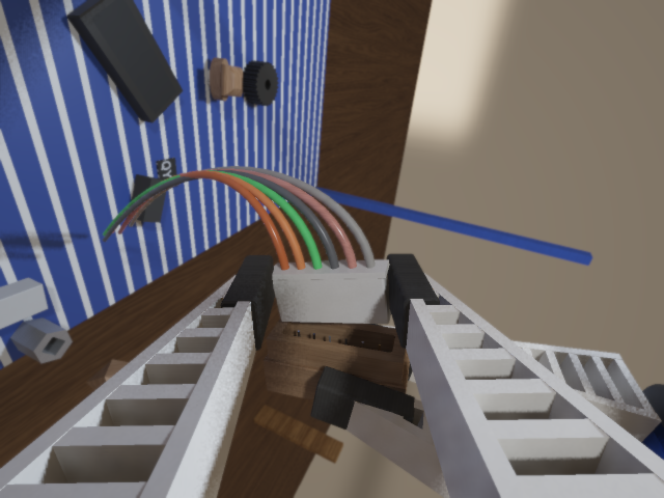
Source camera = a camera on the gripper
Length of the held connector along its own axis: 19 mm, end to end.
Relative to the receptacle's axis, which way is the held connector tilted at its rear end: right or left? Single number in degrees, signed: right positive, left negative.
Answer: -8
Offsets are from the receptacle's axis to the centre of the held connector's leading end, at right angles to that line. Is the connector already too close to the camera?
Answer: No
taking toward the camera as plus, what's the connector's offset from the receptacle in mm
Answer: -2.1 mm
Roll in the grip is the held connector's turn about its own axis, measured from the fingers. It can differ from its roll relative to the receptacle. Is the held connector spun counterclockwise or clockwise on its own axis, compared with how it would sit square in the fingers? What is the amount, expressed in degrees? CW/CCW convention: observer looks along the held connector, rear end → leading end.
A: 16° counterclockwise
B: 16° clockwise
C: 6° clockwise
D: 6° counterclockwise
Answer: B
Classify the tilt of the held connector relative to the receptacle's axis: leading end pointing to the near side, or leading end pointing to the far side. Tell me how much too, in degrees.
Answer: 3° to the near side
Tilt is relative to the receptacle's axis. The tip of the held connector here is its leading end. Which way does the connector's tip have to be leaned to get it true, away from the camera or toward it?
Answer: Away
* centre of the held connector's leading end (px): (335, 316)
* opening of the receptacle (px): (337, 334)
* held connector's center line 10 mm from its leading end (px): (330, 291)
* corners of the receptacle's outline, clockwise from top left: (290, 318), (395, 335), (392, 352), (281, 333)
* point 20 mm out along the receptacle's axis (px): (336, 286)
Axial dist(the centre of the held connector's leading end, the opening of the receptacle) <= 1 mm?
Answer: no
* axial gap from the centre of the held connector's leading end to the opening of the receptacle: 6.3 mm
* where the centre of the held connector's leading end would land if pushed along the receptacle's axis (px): (335, 330)
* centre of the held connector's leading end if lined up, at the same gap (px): (337, 319)
